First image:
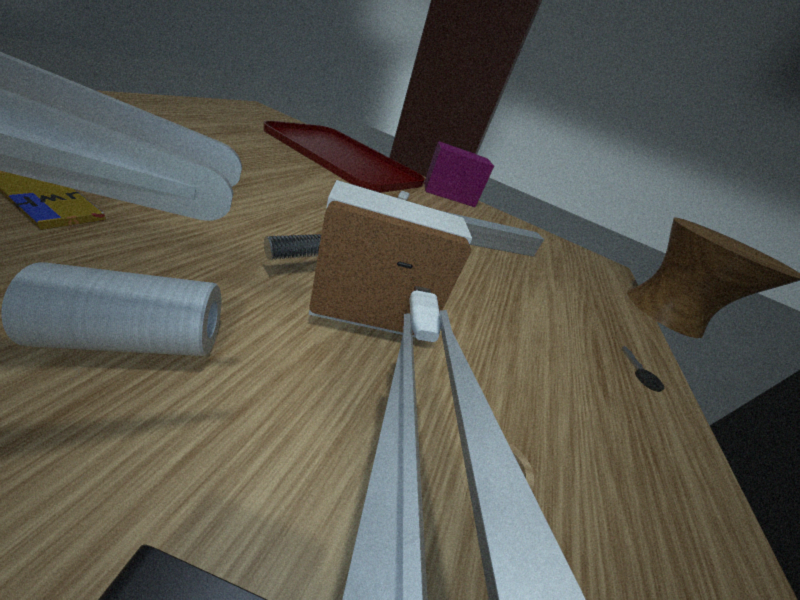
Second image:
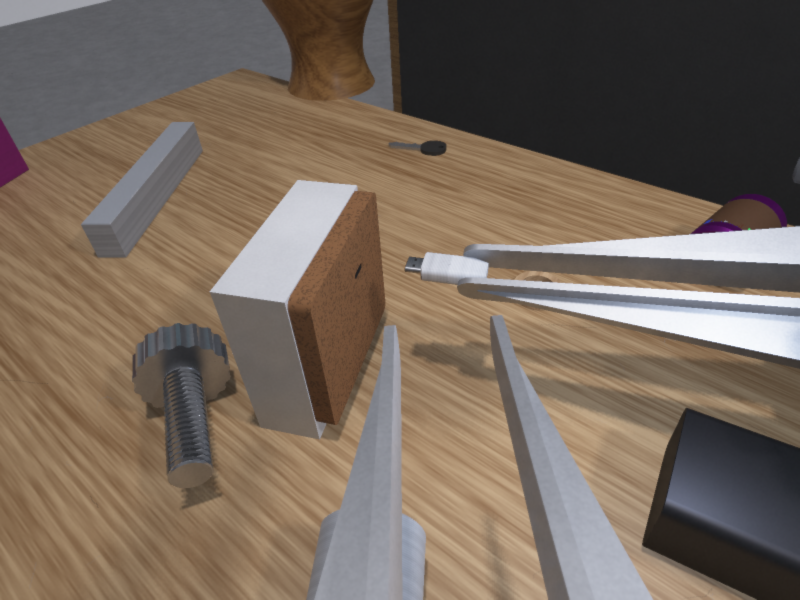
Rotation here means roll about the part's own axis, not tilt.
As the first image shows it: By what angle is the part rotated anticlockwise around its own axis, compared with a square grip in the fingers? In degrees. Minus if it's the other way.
-20.0
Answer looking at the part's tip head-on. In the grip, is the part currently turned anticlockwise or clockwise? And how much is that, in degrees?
20.0° anticlockwise
